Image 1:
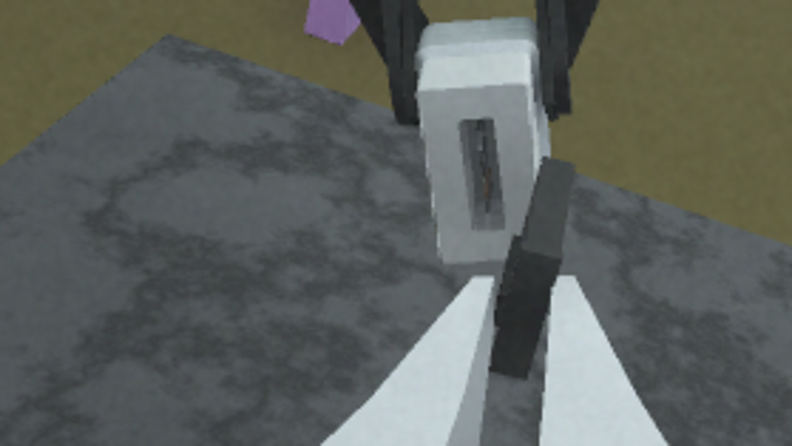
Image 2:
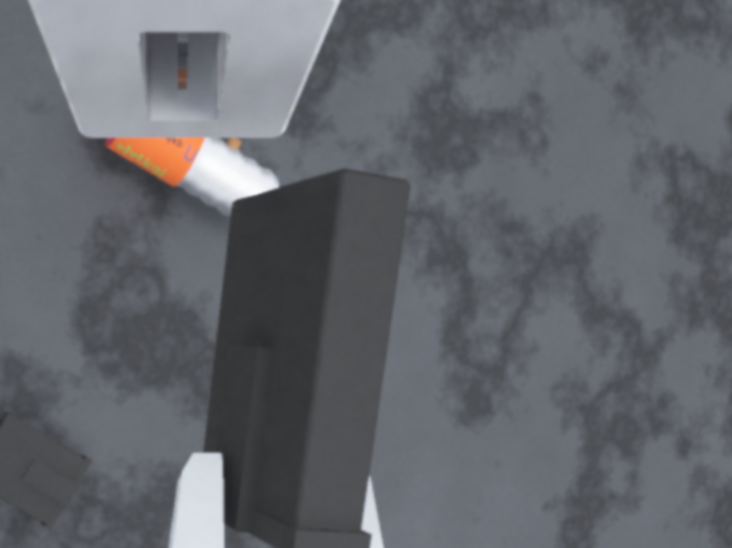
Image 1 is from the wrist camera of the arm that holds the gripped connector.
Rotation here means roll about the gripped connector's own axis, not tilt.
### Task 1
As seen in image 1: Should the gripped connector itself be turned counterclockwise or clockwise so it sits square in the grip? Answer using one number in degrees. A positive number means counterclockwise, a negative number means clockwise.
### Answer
15
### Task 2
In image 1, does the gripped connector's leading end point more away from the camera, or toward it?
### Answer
away
